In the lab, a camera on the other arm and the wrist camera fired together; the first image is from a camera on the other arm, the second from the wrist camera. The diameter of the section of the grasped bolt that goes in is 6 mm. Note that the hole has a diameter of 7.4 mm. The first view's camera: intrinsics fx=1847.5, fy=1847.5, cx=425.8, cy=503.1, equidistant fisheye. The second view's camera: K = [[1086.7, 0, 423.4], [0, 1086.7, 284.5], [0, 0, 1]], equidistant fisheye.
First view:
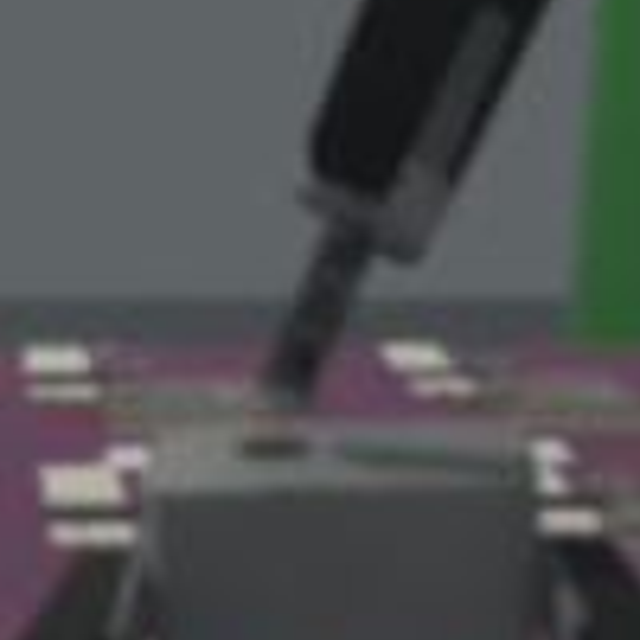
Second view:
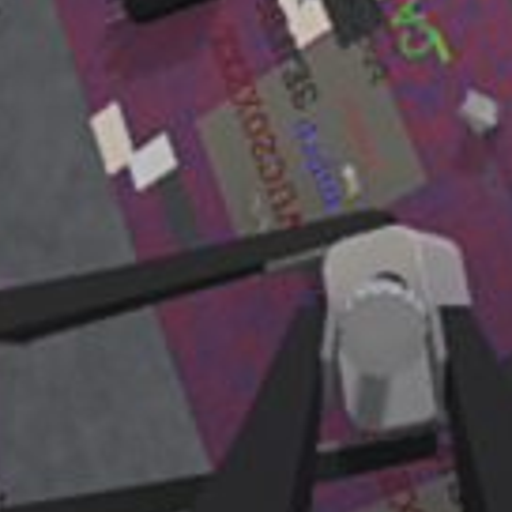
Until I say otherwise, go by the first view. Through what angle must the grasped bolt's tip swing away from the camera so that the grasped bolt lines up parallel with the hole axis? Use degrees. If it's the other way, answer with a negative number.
23
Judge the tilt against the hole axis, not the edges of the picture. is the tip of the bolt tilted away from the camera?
no
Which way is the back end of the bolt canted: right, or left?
It's canted right.
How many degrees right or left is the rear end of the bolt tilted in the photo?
25° right.
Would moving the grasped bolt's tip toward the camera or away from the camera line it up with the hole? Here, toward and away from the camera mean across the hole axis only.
toward
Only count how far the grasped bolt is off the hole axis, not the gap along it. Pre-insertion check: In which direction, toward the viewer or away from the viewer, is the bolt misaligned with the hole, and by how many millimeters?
Away from the viewer, 1.3 mm
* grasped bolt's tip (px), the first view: (280, 398)
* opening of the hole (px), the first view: (278, 446)
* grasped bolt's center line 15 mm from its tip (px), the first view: (342, 255)
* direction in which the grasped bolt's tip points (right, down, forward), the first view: [-0.38, 0.92, -0.10]
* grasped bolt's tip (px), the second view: (382, 293)
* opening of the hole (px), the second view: (387, 294)
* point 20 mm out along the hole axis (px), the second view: (331, 286)
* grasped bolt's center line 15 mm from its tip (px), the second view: (382, 316)
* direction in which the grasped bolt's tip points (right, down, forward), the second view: [-0.04, -0.25, 0.97]
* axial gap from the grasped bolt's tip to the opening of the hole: 4.3 mm
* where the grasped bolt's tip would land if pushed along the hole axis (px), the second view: (393, 294)
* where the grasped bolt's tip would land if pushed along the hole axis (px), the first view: (282, 442)
